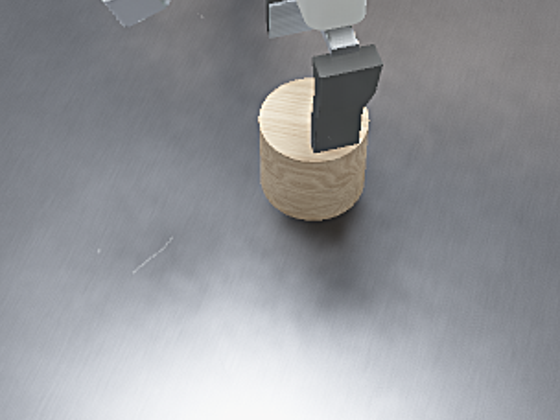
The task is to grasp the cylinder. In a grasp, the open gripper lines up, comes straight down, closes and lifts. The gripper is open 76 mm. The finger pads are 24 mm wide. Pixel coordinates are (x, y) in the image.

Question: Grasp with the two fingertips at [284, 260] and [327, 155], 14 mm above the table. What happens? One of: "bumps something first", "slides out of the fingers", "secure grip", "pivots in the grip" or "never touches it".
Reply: bumps something first
